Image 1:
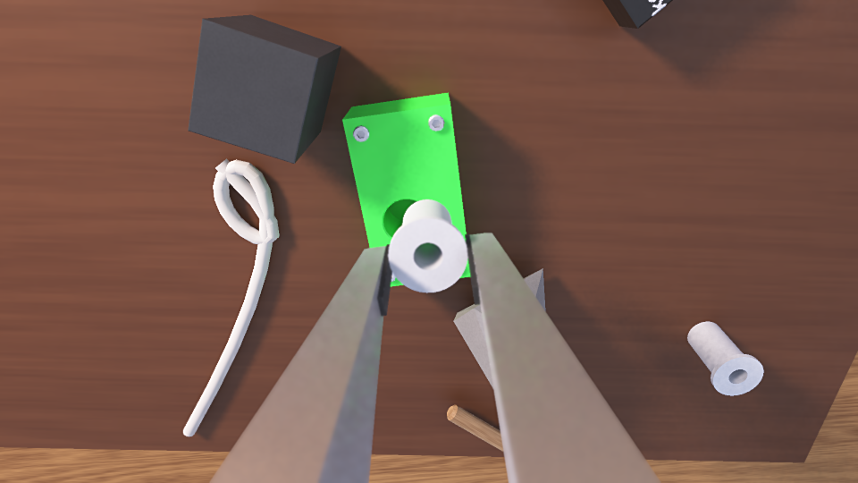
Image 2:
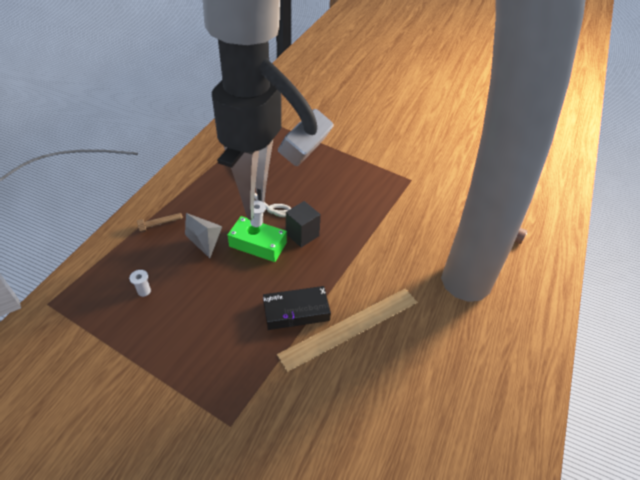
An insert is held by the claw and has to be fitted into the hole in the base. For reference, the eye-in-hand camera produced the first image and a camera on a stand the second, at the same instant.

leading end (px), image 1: [427, 223]
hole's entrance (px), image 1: [406, 222]
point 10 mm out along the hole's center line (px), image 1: [405, 233]
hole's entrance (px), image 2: [253, 229]
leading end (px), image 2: [256, 222]
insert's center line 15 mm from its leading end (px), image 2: [256, 214]
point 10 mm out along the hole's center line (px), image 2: [252, 224]
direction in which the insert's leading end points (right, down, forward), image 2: [-0.13, 0.61, 0.78]
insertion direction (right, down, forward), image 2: [-0.04, 0.66, 0.75]
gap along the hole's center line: 27.9 mm
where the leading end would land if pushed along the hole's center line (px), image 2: [257, 237]
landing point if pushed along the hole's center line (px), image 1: [427, 192]
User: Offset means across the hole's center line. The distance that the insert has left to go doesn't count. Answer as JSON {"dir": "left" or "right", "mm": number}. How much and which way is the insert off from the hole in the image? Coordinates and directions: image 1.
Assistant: {"dir": "right", "mm": 6.9}
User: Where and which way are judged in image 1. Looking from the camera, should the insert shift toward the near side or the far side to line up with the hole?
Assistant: Far side
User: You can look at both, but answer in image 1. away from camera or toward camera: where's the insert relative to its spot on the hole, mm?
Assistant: toward camera, 12.0 mm
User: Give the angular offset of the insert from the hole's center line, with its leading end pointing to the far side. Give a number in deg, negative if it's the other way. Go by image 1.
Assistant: 6
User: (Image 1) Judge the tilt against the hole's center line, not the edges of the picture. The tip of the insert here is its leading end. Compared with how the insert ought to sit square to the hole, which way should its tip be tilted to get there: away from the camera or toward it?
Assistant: Toward it
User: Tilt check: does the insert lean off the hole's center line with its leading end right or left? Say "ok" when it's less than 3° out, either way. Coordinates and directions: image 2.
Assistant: left
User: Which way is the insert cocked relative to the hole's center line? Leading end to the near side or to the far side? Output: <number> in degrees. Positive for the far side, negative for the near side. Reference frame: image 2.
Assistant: 4
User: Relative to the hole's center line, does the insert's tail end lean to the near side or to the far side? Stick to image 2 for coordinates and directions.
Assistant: near side
